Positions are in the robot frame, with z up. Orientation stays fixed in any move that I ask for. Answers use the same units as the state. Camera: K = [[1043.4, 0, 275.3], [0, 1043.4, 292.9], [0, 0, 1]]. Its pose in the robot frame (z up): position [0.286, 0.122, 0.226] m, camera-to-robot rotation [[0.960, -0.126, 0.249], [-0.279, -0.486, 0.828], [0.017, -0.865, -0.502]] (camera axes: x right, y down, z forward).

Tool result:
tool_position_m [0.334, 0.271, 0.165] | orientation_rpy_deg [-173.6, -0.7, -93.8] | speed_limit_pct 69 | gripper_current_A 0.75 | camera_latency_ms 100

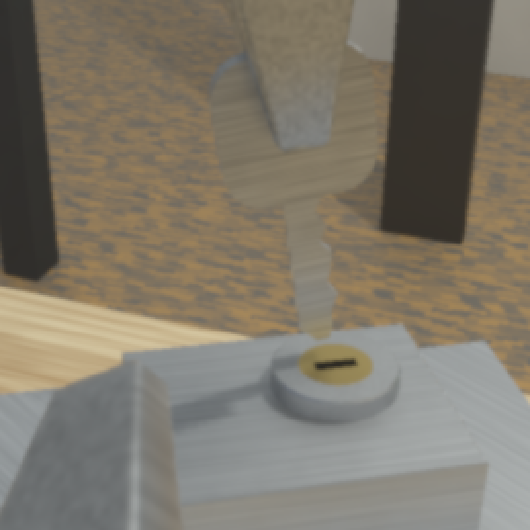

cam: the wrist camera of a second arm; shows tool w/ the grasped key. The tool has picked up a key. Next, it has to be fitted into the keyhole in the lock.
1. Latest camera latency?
100 ms

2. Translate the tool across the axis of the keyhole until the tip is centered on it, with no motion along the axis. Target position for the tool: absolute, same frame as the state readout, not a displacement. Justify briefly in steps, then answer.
Now at [0.334, 0.271, 0.165]
Move by [0.001, -0.004, 0.000]
x: 0.334 + 0.001 = 0.335
y: 0.271 - 0.004 = 0.267
z: 0.165 + 0.000 = 0.165
Answer: [0.335, 0.267, 0.165]
